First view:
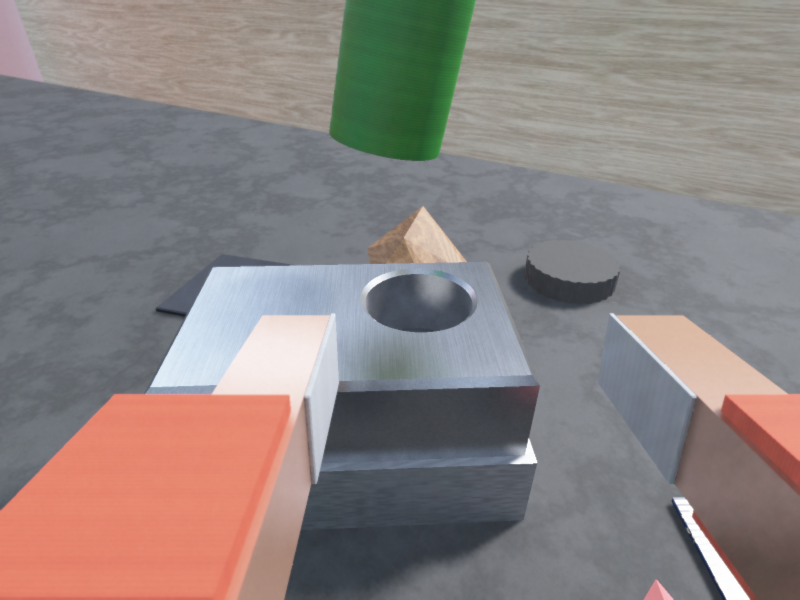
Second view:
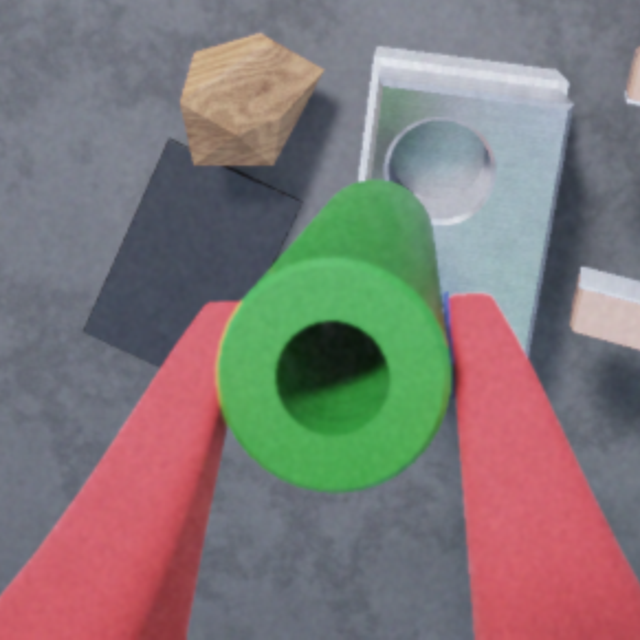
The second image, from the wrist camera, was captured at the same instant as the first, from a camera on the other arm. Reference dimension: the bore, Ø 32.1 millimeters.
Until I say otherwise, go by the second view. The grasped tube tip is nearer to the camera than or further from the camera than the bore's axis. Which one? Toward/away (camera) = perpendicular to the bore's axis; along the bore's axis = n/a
further
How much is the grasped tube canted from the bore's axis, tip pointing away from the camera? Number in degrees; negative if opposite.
11
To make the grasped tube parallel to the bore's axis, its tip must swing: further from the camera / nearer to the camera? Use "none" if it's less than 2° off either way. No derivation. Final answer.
nearer
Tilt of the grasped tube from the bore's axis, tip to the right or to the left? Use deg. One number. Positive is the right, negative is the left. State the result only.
0
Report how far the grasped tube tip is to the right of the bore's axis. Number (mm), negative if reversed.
-18.6
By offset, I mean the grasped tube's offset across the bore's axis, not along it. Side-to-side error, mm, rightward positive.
-18.6 mm
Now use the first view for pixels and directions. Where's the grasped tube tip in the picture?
[384, 142]
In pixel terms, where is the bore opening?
[418, 297]
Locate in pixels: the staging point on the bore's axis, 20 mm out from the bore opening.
[420, 236]
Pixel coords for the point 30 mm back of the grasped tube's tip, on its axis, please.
[406, 22]
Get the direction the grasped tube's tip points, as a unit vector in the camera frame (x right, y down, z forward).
[-0.20, 0.84, 0.50]
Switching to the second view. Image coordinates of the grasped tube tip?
[375, 238]
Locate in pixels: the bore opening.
[439, 171]
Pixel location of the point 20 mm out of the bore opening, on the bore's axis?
[442, 191]
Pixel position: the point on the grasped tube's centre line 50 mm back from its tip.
[363, 276]
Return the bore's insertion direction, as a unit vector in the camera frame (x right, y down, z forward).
[0.05, -0.21, 0.98]
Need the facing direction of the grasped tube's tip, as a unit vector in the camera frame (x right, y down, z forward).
[0.06, -0.01, 1.00]
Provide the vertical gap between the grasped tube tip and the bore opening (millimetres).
40.9 mm
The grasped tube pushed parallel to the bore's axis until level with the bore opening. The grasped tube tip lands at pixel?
[380, 192]
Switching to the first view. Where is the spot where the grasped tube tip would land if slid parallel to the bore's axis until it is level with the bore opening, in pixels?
[386, 268]
